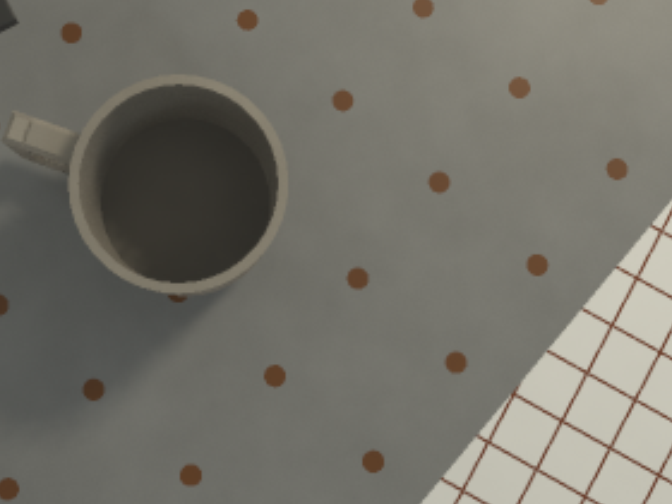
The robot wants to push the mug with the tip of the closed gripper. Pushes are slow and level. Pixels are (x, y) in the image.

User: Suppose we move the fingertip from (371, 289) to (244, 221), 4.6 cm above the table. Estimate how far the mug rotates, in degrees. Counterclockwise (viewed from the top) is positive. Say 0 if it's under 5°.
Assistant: 0
